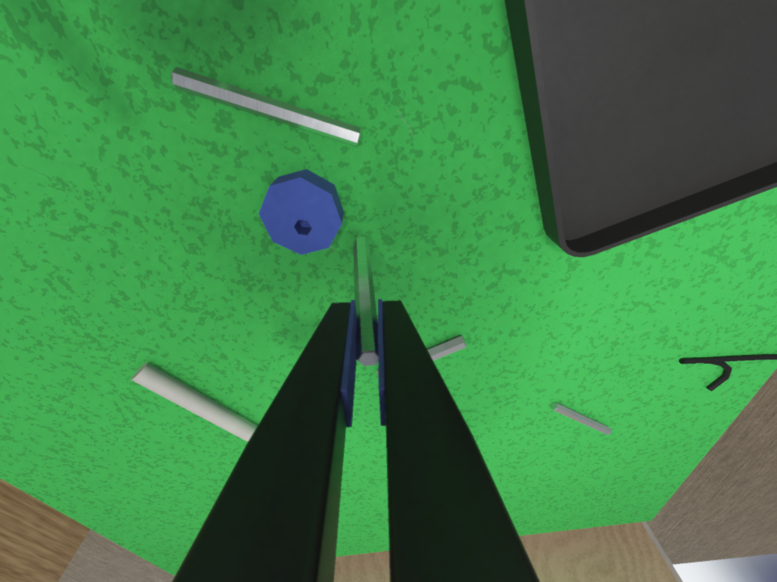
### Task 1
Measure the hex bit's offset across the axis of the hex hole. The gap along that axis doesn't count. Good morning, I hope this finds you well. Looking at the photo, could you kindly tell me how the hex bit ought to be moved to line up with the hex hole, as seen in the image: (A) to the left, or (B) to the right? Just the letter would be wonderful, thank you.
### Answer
A

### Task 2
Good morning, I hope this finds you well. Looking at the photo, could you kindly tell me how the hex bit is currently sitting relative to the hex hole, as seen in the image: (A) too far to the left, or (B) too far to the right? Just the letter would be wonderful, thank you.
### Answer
B

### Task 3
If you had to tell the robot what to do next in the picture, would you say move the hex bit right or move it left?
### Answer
I'd say move it left.

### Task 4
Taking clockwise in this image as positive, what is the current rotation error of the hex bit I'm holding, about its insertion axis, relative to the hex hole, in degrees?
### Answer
-10°

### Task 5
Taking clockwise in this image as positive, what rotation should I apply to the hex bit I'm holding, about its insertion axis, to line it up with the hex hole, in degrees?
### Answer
+10°

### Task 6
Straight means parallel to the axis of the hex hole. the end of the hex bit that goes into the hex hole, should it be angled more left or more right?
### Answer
right

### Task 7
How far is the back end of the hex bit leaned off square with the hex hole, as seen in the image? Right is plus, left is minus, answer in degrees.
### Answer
4°

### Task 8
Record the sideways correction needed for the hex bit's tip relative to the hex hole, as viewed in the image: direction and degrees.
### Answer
Right, 4°
